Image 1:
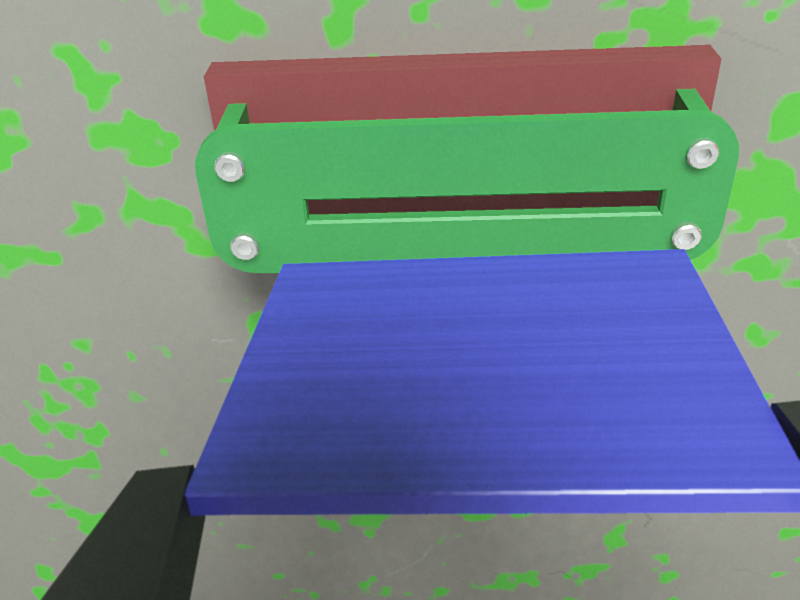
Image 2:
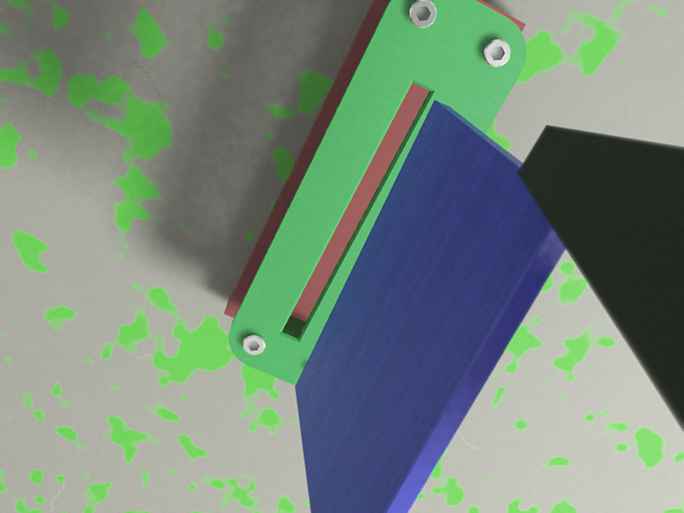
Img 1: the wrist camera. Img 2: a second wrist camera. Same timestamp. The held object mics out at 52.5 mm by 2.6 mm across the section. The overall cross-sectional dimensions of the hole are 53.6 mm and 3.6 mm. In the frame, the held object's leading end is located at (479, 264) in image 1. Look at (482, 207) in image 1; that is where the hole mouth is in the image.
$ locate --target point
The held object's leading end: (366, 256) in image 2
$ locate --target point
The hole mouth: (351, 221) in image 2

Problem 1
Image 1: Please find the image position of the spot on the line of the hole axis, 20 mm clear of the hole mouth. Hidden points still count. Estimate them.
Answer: (490, 284)
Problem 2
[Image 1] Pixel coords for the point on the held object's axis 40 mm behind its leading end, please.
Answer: (486, 465)
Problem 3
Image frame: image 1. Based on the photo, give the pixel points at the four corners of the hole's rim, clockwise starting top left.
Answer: (305, 201), (663, 192), (660, 213), (307, 222)
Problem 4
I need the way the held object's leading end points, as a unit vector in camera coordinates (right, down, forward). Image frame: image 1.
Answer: [0.07, -0.49, 0.87]
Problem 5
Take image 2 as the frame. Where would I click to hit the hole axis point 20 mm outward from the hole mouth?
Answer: (352, 264)
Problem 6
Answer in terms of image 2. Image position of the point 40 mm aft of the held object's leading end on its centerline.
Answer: (428, 408)
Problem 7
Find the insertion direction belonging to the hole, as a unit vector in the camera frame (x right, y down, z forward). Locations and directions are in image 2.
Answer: [0.01, -0.39, 0.92]
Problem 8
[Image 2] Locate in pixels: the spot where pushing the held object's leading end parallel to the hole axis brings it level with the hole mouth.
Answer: (363, 218)
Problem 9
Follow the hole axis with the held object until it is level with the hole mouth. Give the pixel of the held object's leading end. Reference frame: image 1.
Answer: (472, 197)
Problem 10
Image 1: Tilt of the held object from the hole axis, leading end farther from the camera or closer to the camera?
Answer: Farther
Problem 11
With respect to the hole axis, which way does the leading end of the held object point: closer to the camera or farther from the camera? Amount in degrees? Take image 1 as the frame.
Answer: Farther, 8°
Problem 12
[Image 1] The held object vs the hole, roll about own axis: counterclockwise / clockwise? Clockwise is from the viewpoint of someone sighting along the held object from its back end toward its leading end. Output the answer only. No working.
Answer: Counterclockwise
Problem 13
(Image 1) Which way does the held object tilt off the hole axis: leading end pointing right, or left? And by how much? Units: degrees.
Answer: Right, 1°
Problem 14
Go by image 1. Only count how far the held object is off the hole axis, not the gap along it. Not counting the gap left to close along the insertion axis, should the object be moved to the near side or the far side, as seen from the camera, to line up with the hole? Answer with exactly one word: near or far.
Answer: far
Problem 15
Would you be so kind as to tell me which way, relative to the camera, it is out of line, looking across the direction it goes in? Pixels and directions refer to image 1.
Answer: Toward the camera
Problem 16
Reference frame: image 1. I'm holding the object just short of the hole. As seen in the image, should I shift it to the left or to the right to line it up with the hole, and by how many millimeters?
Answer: To the right, 1 mm
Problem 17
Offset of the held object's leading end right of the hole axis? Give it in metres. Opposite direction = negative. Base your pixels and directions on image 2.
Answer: 0.002
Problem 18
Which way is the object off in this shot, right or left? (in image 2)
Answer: It's off to the right.
